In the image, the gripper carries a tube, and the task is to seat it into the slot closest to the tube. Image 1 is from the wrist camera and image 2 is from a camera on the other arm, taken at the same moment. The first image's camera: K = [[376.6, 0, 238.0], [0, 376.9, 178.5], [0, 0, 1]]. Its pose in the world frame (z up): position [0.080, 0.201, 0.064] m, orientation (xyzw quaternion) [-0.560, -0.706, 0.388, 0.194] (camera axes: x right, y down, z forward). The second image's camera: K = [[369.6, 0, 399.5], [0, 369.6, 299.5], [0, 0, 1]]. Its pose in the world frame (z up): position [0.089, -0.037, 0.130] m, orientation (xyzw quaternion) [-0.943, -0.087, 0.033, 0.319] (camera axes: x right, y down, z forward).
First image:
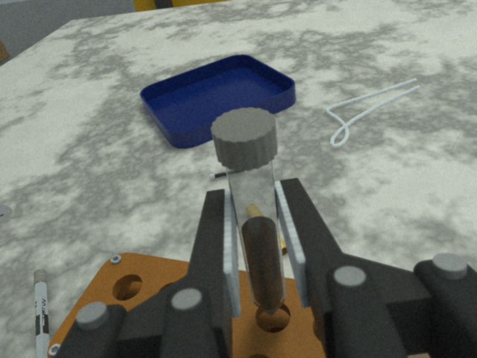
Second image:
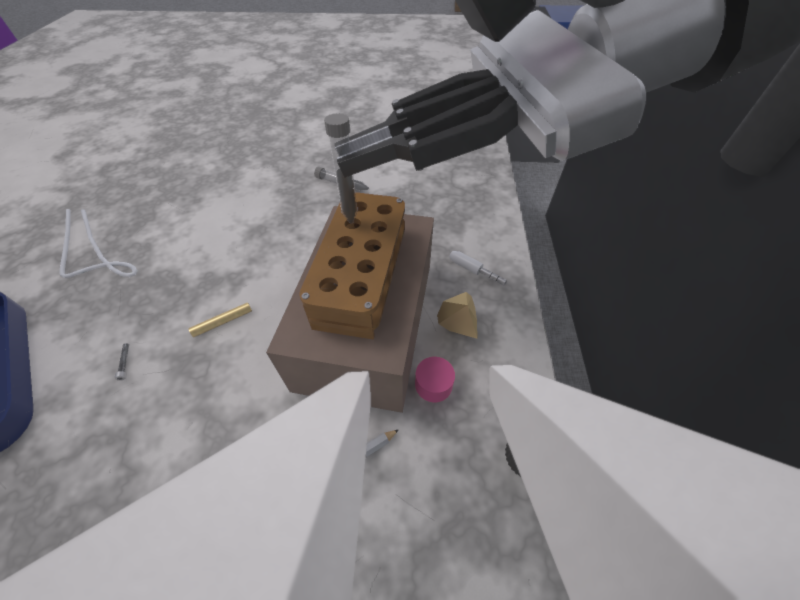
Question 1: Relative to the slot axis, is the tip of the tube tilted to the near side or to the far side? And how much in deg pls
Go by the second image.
1 deg to the near side
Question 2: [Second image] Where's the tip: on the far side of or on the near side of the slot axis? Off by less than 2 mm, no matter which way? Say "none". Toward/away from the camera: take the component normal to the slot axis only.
none
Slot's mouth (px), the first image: [272, 316]
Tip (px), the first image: [271, 311]
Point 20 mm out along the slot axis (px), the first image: [266, 283]
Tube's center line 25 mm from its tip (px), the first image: [264, 268]
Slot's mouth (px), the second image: [352, 223]
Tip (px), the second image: [351, 222]
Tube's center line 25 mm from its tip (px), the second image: [347, 194]
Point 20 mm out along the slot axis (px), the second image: [349, 202]
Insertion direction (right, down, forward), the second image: [0.01, 0.61, 0.79]
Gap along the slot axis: 1.4 mm
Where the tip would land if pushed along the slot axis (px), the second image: [351, 223]
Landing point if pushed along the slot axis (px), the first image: [271, 313]
